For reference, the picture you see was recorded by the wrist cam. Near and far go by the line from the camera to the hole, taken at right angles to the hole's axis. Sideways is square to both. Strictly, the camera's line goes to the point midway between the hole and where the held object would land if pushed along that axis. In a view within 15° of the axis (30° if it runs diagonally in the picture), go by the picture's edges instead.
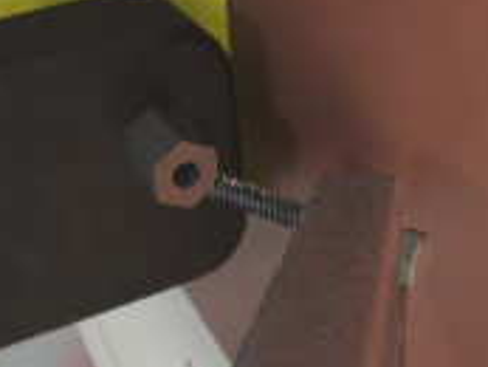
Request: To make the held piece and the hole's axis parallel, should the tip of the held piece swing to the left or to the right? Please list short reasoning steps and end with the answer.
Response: Tip at [217, 185]
20 mm back along its center line: [386, 247]
If it were straight, that would be at [312, 288]
The difference has a component of 85.4 px to the right
At about 10.95 px/mm, that's 85.4 / 10.95 = 7.8 mm
Its back end leans asin(7.8 / 20) = 23° that way, so its tip points to the left
Final answer: right

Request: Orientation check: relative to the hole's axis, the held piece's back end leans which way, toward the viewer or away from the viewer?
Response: away

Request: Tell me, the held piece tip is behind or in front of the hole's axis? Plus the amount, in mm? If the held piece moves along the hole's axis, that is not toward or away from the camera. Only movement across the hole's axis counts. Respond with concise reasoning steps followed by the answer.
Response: Tip at [217, 185], hole at [186, 175]
Gap along the axis ≈ 14.3 mm
Pushed straight in, it lands at [167, 129]
Its miss has a component of 46.9 px toward the viewer
Scale that way ≈ 7.0 px/mm
Offset = 46.9 / 7.0 = 6.7 mm
Final answer: 6.7 mm in front

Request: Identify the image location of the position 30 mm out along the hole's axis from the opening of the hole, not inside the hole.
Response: [308, 313]
